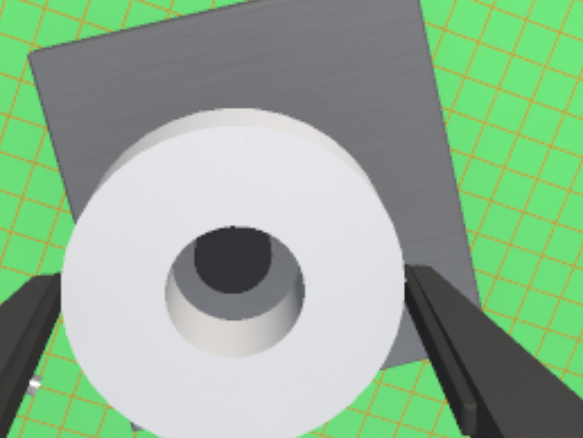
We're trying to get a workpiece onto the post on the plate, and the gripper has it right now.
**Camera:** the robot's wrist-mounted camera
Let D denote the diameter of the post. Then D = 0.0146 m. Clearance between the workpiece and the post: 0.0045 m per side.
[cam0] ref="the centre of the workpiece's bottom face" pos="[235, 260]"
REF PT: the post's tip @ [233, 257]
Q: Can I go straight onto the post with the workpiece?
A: Yes. It's lined up and straight, so push it straight on.
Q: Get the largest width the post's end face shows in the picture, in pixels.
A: 78 px
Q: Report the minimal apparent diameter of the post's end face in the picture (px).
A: 73 px
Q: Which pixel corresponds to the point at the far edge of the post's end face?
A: [232, 294]
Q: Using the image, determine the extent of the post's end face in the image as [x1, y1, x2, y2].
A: [194, 220, 271, 293]
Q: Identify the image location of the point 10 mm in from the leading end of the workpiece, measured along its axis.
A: [235, 285]
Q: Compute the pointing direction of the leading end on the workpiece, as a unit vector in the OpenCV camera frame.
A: [-0.07, -0.14, 0.99]
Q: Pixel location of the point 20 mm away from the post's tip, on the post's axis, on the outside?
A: [231, 309]
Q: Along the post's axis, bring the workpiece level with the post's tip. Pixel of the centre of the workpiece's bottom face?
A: [235, 257]
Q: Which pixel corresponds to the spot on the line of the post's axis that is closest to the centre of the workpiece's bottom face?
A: [232, 260]
